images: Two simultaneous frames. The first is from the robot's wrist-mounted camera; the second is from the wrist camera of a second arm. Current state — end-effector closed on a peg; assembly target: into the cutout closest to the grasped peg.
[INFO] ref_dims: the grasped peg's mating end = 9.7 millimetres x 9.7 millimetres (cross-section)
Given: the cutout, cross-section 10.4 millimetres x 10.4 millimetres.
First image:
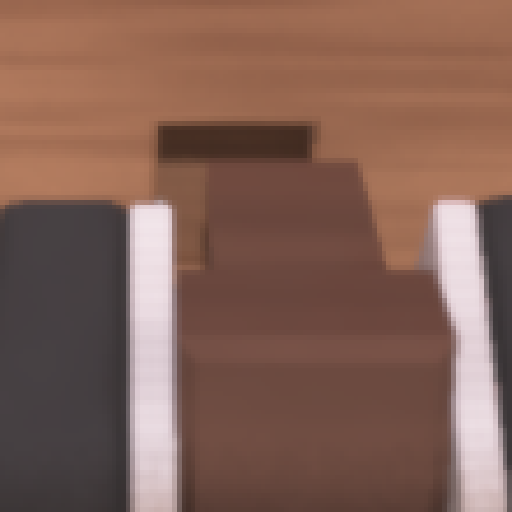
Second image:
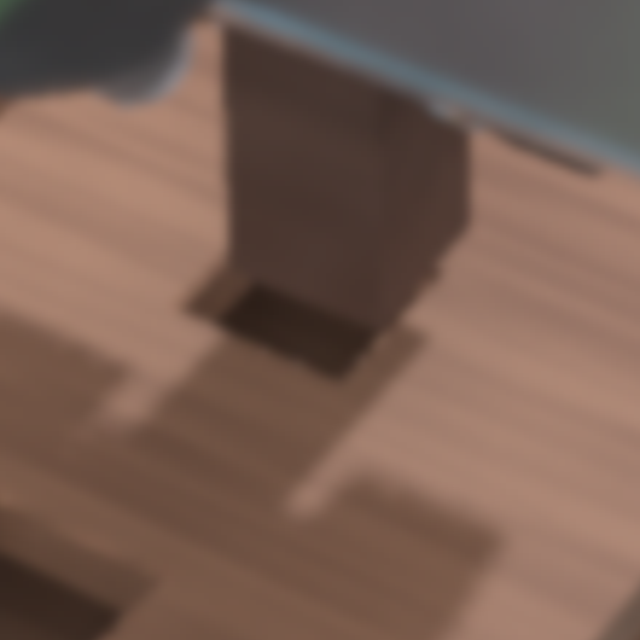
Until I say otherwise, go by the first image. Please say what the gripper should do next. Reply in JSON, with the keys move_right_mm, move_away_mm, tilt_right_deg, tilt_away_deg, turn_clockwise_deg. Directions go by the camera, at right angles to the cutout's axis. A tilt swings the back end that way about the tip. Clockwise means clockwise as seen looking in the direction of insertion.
{"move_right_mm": -2.7, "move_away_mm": -1.2, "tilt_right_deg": 2, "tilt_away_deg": -2, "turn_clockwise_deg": 1}
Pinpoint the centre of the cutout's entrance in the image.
[234, 199]
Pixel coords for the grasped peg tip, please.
[281, 230]
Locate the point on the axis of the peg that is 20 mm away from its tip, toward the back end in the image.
[299, 363]
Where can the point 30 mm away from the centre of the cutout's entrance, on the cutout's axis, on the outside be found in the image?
[263, 380]
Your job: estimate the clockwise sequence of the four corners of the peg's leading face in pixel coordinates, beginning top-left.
[207, 161], [358, 160], [353, 298], [206, 298]
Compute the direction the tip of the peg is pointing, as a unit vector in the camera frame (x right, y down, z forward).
[0.05, -0.38, 0.92]
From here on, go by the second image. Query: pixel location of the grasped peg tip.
[349, 248]
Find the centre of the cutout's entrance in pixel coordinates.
[309, 288]
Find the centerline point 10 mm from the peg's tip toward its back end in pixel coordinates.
[347, 110]
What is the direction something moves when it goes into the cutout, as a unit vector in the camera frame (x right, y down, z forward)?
[0.03, 0.80, 0.60]
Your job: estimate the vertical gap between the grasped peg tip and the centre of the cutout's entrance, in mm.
4.8 mm
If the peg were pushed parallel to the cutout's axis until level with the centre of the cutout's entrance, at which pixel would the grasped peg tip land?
[347, 313]
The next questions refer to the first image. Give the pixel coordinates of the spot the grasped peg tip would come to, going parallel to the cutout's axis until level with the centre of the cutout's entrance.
[275, 207]
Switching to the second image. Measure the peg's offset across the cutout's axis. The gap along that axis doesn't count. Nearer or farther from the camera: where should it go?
farther
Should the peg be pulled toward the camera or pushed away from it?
pushed
